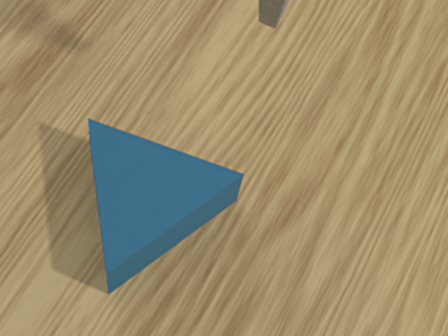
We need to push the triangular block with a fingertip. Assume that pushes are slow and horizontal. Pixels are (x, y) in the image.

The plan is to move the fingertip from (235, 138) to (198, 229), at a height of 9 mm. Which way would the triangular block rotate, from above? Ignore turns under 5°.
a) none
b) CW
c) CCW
b
